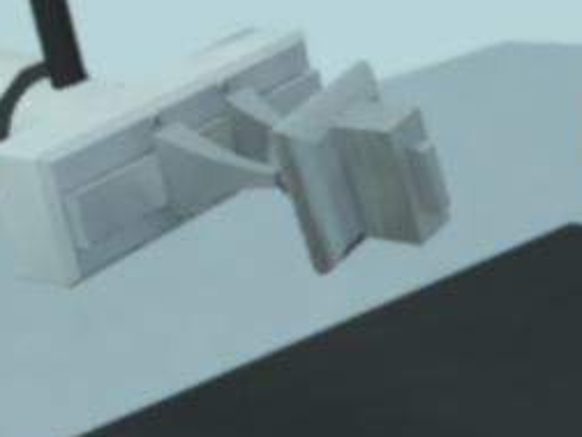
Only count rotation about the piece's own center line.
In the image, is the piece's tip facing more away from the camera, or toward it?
Toward
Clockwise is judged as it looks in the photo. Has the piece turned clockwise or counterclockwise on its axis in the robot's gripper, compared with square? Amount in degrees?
9° counterclockwise
